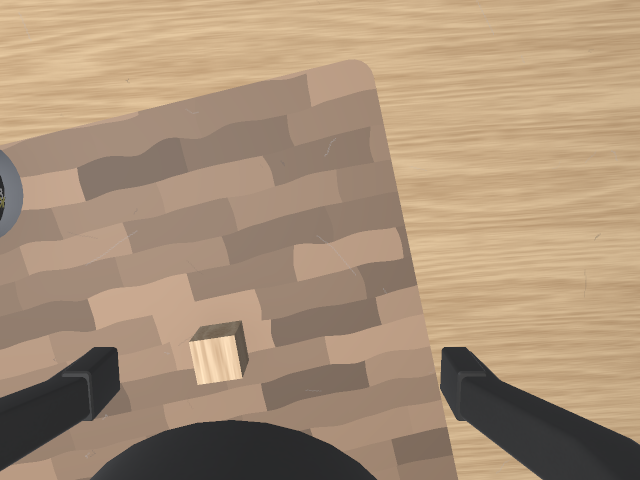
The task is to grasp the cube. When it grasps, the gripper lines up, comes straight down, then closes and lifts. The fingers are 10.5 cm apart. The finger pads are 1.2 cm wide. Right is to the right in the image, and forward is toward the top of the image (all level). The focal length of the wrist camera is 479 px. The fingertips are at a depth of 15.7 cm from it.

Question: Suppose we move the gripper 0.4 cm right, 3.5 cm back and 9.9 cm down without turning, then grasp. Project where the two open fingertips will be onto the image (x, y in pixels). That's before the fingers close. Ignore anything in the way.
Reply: (205, 351) and (398, 351)

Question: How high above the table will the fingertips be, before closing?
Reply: 0.8 cm

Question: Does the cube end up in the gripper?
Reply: No.

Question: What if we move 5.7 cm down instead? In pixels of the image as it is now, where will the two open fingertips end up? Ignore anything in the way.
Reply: (172, 314) and (408, 314)

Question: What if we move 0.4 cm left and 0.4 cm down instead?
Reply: (112, 363) and (424, 363)

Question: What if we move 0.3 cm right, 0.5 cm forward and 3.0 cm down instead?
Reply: (158, 323) and (429, 323)

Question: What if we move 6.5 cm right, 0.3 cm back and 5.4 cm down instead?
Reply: (319, 323) and (558, 323)
